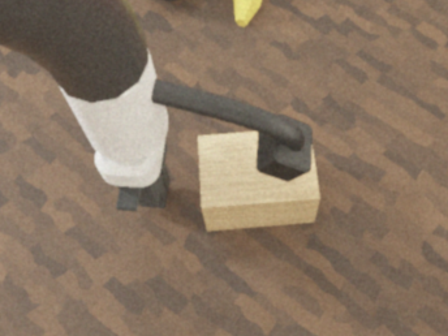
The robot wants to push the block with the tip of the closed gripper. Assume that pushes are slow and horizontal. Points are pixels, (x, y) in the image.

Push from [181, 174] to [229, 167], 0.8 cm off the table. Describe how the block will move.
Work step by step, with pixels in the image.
In the image, it goes mostly right.
The center of mass is at [257, 180]. Projected to the push's height, it's at [257, 188].
The push's line passes above the center of mass.
Pushing right, above the center of mass, turns it clockwise.
Answer: It slides, and turns clockwise by about 10° (seen from above).
